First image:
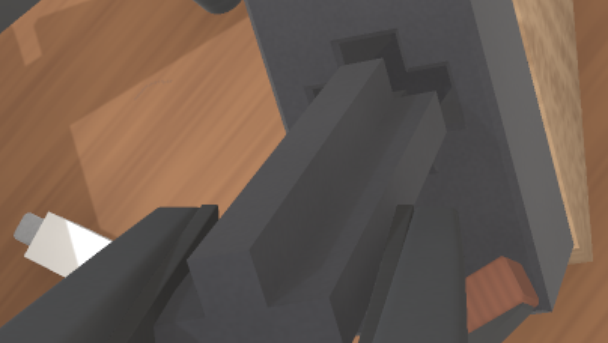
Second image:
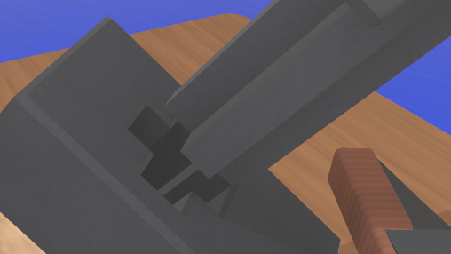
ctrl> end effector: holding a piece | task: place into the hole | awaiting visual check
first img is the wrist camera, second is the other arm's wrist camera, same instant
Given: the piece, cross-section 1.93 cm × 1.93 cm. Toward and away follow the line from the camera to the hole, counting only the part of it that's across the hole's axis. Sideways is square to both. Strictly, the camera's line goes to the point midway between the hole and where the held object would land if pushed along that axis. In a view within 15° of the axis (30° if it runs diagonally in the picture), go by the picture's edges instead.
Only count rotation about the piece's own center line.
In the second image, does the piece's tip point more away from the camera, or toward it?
away
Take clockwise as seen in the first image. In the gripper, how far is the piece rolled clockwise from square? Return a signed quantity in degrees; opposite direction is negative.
-13
